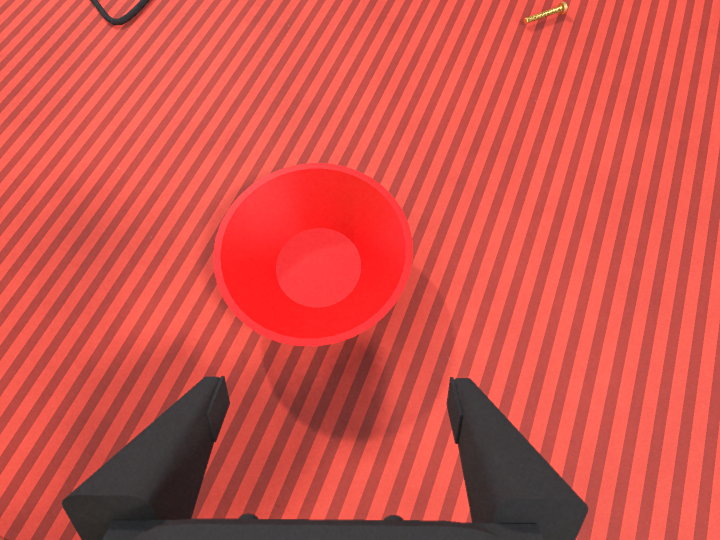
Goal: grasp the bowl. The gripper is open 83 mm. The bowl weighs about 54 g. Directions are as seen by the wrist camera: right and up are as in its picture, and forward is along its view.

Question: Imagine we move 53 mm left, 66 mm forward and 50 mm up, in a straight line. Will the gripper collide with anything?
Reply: Yes.

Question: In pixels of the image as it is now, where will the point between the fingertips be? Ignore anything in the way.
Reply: (244, 261)
